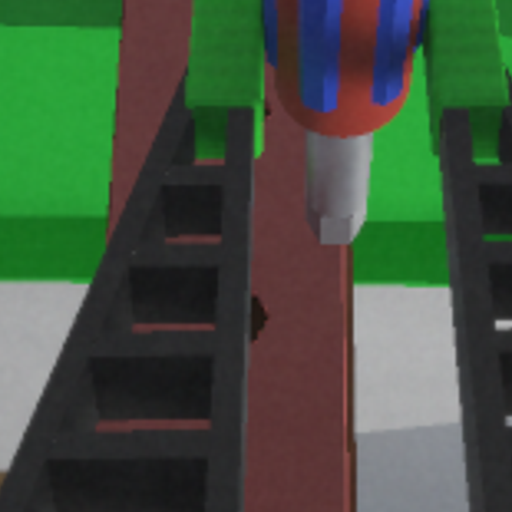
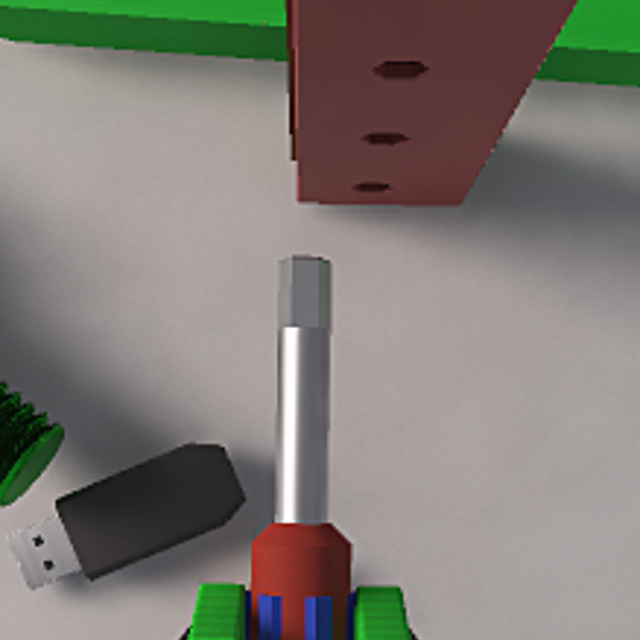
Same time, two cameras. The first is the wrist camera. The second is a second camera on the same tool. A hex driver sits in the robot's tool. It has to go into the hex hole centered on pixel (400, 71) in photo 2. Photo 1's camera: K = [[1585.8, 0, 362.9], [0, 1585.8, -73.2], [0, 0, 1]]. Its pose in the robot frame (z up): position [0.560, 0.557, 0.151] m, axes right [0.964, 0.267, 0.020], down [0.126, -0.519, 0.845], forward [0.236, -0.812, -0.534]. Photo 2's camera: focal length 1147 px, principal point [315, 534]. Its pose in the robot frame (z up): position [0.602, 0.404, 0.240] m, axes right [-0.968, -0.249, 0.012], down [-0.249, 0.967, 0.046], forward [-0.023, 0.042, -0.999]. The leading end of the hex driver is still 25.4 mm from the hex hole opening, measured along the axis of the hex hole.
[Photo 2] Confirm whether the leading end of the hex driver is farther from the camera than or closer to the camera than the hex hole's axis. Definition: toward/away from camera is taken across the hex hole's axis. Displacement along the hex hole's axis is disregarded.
Farther

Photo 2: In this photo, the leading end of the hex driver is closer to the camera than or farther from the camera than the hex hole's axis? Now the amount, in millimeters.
Farther, 3.4 mm

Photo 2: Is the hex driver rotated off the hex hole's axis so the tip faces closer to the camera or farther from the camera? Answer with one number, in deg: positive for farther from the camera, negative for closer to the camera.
0.0

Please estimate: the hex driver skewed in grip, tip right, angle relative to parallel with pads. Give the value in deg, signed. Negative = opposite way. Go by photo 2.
0.0

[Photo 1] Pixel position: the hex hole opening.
[239, 316]

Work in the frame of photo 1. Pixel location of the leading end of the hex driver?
[335, 220]

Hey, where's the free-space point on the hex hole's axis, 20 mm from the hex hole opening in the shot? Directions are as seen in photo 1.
[234, 265]

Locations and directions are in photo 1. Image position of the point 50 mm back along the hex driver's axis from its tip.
[344, 32]

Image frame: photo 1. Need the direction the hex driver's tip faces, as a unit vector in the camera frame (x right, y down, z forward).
[-0.03, 0.53, 0.84]

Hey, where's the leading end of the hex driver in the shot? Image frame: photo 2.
[305, 260]

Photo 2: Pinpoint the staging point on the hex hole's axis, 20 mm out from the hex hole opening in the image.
[398, 217]

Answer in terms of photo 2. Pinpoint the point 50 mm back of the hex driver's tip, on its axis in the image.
[300, 608]

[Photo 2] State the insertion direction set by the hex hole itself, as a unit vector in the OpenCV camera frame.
[0.01, -1.00, -0.05]

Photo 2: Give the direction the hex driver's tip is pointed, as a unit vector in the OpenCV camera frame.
[0.01, -1.00, -0.05]

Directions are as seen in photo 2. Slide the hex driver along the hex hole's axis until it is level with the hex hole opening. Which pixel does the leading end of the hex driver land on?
[308, 79]

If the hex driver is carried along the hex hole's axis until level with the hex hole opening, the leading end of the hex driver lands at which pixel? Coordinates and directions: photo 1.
[332, 288]

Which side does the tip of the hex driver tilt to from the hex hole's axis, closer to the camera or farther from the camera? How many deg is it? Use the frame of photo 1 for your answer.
0.0 degrees
